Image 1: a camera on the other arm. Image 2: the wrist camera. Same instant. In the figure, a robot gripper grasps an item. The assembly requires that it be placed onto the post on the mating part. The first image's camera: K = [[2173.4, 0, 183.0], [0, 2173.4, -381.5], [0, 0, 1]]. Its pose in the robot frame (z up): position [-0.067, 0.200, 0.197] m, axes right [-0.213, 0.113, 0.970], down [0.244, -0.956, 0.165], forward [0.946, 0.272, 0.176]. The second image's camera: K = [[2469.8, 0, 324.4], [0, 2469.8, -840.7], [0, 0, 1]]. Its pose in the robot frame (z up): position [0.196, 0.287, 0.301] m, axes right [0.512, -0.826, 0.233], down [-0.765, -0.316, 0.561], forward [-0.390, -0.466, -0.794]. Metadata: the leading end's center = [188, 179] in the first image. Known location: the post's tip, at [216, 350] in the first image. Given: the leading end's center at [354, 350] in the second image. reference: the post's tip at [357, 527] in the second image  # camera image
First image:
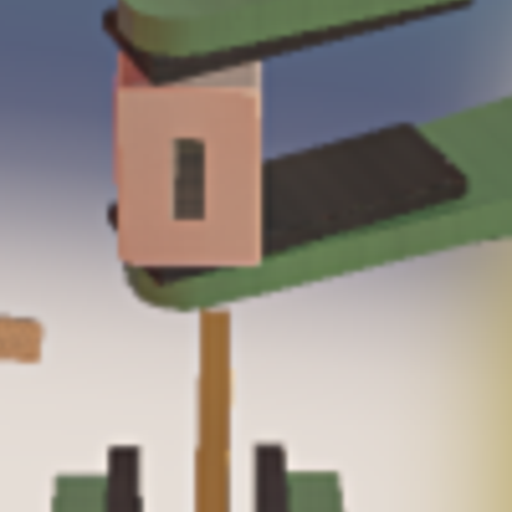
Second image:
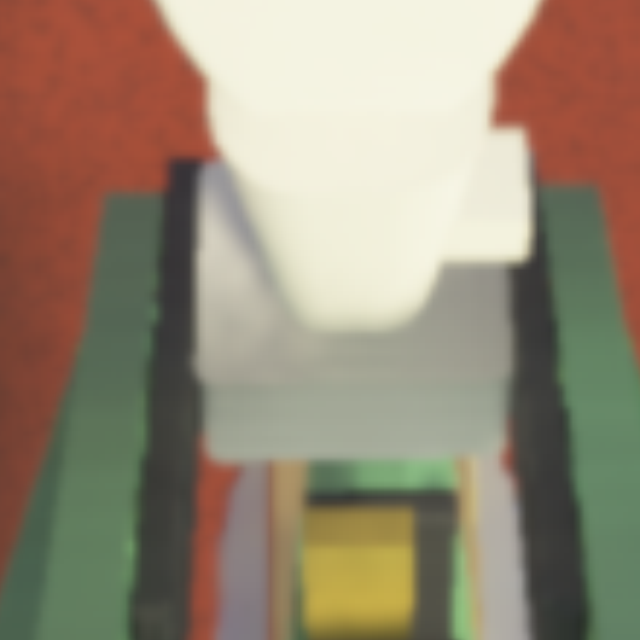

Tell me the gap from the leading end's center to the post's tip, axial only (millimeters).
20.1 mm
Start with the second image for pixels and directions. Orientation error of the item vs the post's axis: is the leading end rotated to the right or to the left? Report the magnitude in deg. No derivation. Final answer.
0 deg
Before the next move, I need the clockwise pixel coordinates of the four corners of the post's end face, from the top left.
[301, 510], [412, 508], [413, 546], [301, 547]
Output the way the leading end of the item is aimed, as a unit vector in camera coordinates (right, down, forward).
[0.01, 0.72, 0.69]
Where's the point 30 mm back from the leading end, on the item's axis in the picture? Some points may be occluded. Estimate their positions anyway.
[349, 90]
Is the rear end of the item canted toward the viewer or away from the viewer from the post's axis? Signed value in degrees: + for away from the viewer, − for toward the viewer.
0
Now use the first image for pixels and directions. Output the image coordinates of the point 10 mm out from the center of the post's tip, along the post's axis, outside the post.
[218, 260]
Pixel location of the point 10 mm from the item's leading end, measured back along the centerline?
[192, 109]
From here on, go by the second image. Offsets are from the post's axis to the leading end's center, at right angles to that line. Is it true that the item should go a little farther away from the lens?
No
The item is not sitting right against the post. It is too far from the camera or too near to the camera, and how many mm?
Too far from the camera, by 2.4 mm.
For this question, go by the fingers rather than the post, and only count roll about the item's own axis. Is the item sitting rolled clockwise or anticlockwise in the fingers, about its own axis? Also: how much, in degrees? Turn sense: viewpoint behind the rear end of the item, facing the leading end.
0 deg
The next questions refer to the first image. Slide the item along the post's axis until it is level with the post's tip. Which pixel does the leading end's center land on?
[180, 350]
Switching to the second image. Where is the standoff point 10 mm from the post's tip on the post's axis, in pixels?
[356, 466]
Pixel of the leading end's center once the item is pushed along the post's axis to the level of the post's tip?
[356, 483]
